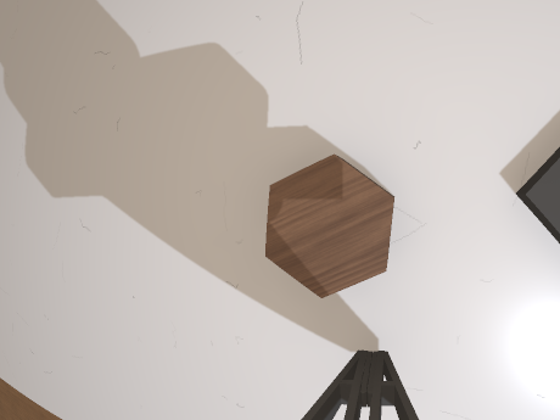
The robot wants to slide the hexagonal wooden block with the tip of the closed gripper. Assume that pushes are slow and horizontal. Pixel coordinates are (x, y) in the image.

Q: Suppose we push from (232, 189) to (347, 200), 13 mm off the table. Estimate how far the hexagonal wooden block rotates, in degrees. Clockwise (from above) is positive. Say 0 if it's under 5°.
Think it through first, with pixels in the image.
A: In the image, it goes mostly right.
The center of mass is at (331, 225).
The push's line passes above the center of mass.
Pushing right, above the center of mass, turns it clockwise.
Answer: 36
